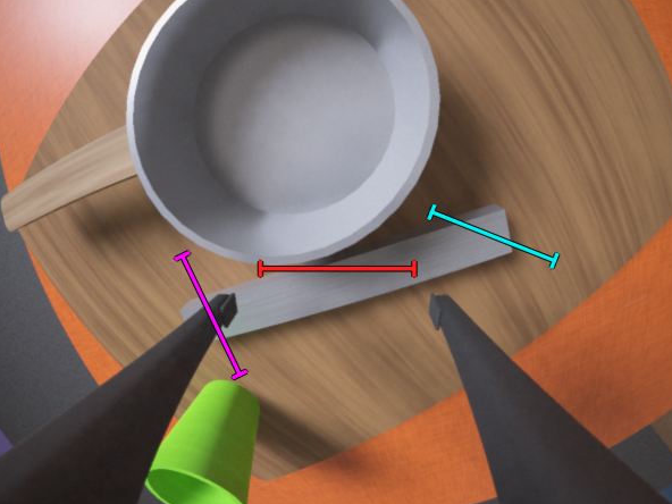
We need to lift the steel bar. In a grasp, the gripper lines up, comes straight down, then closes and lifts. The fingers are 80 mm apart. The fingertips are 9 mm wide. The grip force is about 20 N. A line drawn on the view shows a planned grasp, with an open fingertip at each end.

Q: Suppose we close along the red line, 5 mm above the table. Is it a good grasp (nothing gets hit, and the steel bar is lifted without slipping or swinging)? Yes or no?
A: No
